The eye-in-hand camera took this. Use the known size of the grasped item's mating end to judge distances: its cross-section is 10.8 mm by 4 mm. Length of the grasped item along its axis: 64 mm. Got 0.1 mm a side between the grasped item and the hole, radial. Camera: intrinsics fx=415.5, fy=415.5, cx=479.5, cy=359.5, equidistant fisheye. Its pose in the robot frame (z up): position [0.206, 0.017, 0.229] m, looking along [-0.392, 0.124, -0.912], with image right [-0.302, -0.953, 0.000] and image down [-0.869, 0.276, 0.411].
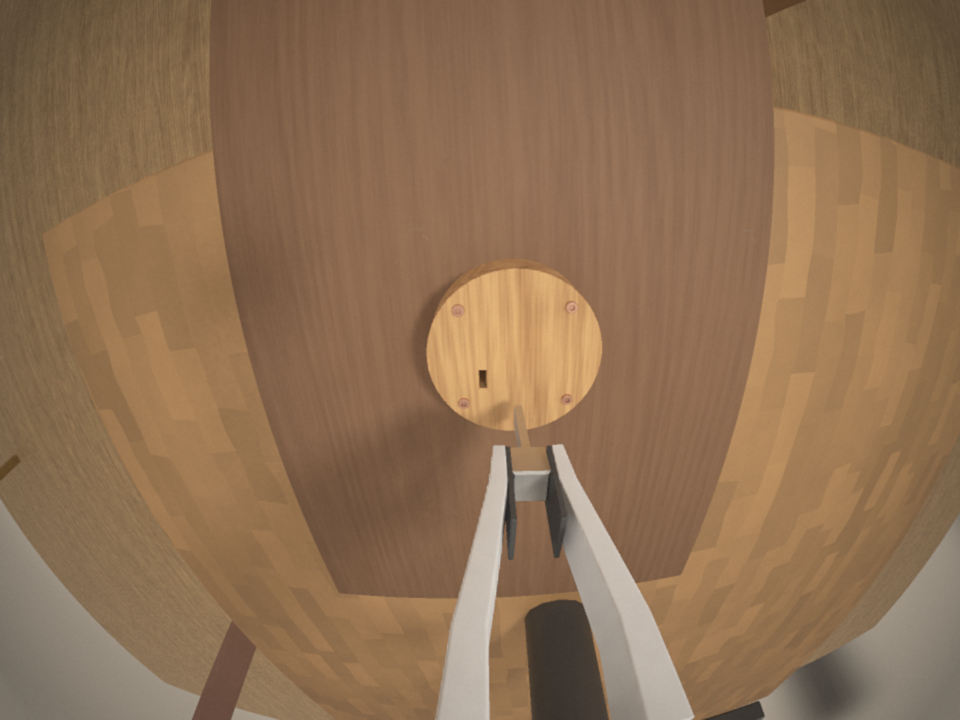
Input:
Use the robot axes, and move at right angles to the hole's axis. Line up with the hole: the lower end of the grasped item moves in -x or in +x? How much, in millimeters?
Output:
18.8 mm +x

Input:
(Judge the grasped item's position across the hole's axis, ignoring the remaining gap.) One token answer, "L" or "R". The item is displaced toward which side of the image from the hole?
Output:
R

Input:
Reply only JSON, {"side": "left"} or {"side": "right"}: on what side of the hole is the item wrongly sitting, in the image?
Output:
{"side": "right"}

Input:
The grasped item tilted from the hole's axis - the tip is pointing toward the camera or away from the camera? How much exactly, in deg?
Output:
5° away

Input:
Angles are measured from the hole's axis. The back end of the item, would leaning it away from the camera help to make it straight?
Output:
Yes

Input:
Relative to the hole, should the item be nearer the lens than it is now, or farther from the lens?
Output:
Nearer

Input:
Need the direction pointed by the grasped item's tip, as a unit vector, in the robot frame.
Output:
[-0.08, 0.03, -1.00]

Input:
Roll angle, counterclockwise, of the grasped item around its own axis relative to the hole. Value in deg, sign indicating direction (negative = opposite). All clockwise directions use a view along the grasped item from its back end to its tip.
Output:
-2

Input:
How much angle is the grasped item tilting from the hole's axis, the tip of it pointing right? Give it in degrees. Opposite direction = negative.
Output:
0

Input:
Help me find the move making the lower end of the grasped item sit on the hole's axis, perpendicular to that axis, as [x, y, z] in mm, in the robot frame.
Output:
[18.8, 13.4, 0.0]
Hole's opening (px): (482, 379)
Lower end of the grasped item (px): (517, 414)
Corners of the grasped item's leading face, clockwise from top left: (514, 405), (521, 405), (521, 423), (513, 423)
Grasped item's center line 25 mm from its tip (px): (522, 438)
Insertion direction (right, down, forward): [0.00, -0.41, 0.91]
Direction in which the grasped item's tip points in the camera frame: [0.00, -0.33, 0.94]
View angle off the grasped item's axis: 27°
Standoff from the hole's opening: 13.8 mm
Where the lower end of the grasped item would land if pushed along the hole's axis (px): (515, 401)
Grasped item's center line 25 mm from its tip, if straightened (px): (521, 442)
